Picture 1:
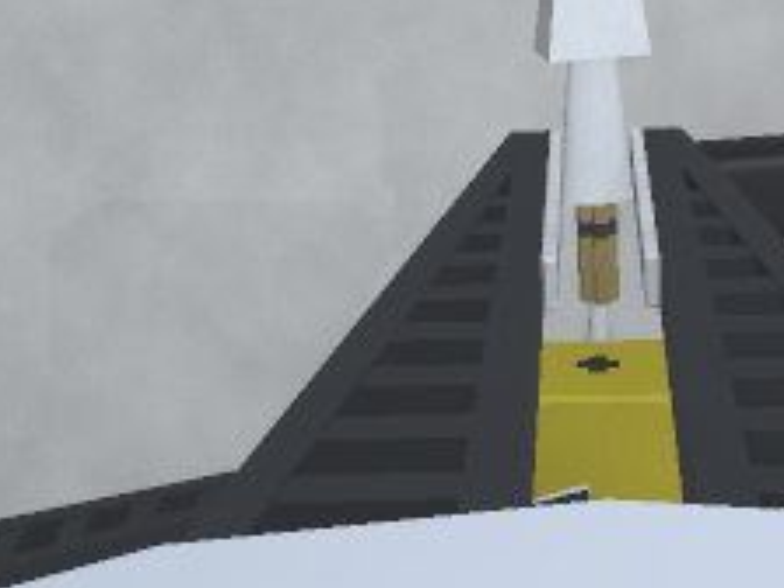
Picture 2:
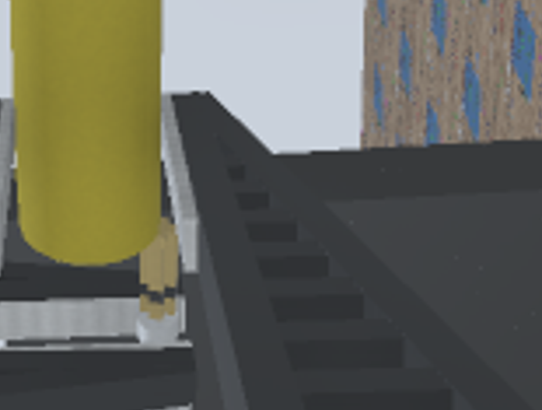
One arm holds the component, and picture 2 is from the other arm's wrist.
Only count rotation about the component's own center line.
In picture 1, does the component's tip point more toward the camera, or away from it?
away
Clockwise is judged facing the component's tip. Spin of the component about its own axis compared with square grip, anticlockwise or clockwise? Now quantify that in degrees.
15° clockwise
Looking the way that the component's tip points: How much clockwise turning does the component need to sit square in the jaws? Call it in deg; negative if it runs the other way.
15
